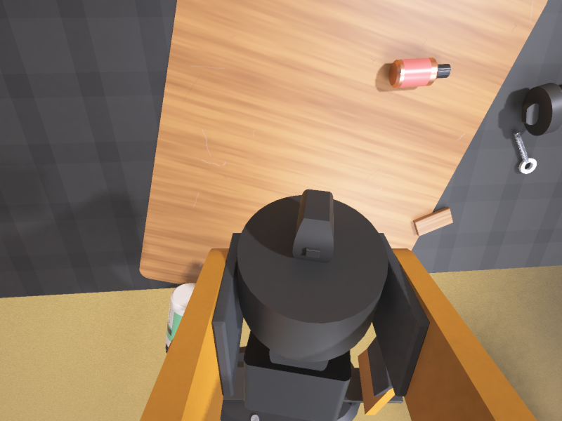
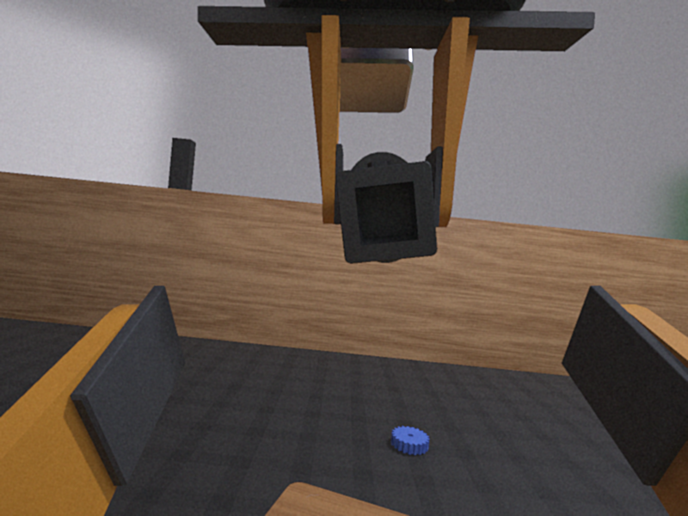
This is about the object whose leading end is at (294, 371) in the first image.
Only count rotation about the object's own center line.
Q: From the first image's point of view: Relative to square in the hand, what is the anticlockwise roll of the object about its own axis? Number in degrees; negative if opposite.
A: -8.0
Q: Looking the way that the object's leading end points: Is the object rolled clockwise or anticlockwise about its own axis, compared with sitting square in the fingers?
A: Clockwise
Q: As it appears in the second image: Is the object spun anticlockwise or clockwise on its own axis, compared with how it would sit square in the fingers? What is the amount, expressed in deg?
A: 8.0° anticlockwise
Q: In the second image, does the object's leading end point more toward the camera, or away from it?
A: Toward
